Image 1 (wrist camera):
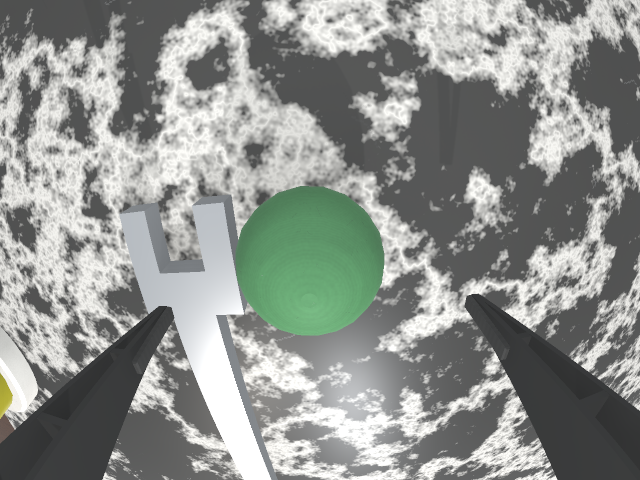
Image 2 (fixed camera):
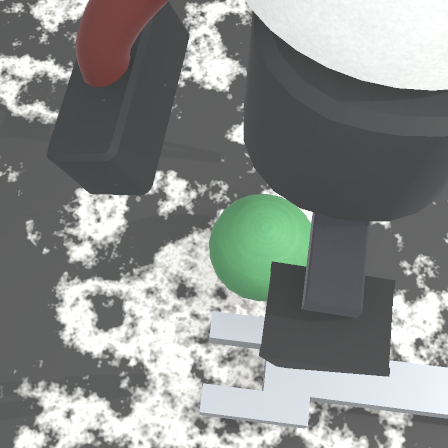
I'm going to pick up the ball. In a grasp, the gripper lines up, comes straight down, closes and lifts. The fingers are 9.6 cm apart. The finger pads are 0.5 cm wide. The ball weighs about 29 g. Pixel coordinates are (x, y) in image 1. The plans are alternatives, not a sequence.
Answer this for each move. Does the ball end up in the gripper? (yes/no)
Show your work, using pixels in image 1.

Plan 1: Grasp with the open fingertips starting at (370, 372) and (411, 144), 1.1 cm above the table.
Way in: clear.
Between the pads: nothing. They close 0.5 cm to the side of it.
Answer: no

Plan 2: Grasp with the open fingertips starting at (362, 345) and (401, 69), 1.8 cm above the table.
Way in: clear.
The fingers overlap it by 1.4 cm from their tips.
They only catch its edge, so the first finger pushes it aside.
Answer: no

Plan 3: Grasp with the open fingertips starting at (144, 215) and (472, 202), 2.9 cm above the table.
Way in: clear.
The fingers overlap it by 0.8 cm from their tips.
They meet a corner or a slope.
That's too steep for friction to hold.
Answer: no
